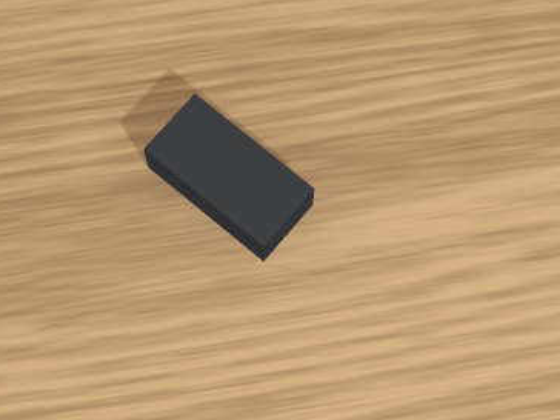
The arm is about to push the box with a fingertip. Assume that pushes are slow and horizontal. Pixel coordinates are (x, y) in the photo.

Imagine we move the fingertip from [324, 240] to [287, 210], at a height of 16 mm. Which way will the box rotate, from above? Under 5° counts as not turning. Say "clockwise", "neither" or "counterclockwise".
neither
